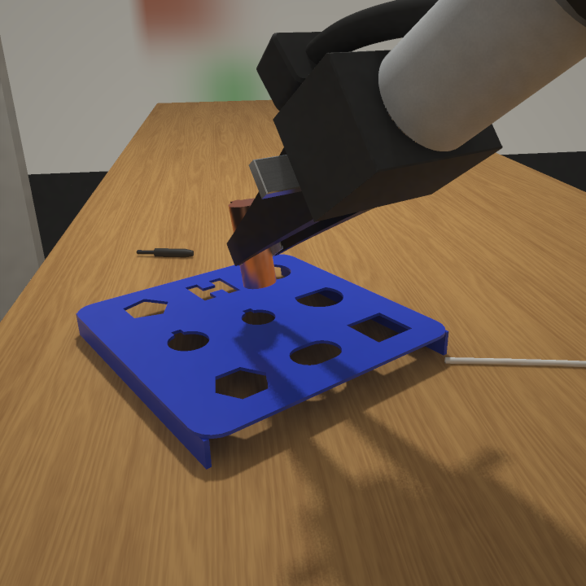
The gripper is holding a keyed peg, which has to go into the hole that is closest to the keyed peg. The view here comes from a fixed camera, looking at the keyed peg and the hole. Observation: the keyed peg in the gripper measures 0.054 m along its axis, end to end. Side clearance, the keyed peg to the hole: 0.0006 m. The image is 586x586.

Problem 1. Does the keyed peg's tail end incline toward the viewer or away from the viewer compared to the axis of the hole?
away
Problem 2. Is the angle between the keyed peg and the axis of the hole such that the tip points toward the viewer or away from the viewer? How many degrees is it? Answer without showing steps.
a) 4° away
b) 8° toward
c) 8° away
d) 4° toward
d
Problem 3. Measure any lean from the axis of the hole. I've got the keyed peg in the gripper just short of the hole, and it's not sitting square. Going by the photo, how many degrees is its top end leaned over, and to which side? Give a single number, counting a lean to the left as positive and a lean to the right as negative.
7°
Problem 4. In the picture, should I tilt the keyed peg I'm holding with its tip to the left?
Yes
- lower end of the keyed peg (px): (259, 282)
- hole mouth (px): (258, 317)
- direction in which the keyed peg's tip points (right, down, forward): [0.14, 0.92, 0.35]
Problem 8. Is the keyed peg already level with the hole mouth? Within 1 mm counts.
no
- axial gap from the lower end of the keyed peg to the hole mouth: 27 mm
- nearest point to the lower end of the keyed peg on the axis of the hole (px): (256, 280)
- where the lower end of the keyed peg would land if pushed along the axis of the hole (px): (261, 319)
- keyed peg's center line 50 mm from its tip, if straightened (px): (256, 209)
